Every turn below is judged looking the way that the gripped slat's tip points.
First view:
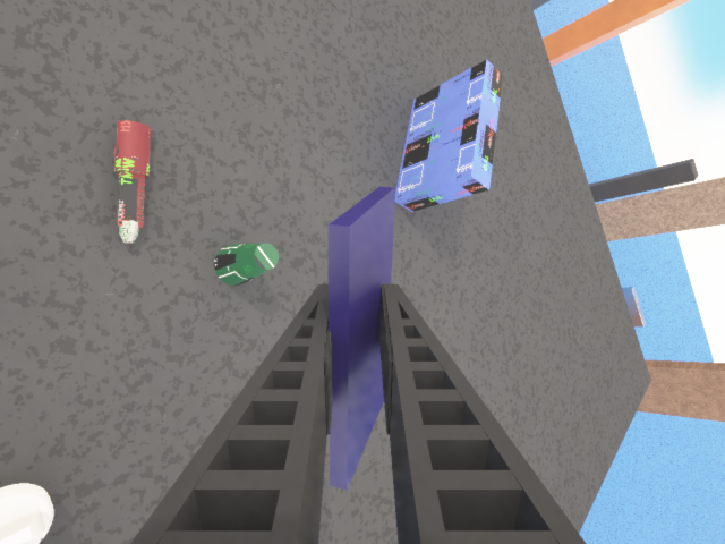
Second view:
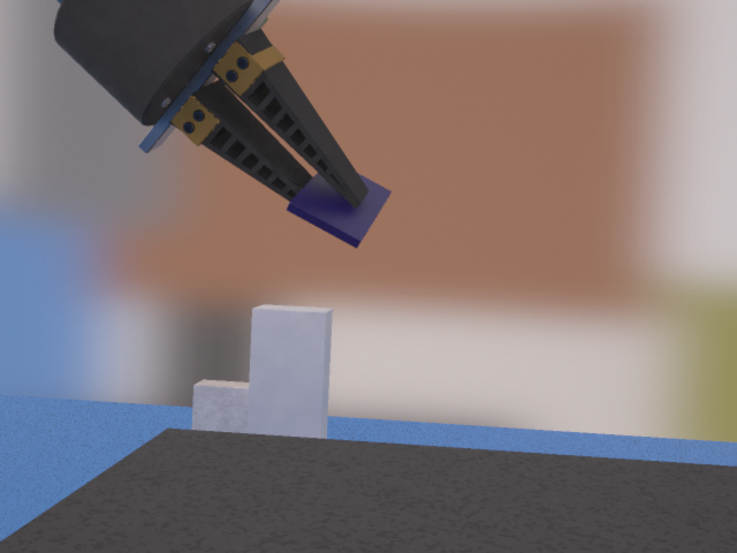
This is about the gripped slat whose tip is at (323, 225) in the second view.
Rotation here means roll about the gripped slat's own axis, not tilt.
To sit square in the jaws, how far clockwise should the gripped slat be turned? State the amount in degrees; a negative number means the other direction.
-18

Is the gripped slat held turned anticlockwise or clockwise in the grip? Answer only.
Clockwise
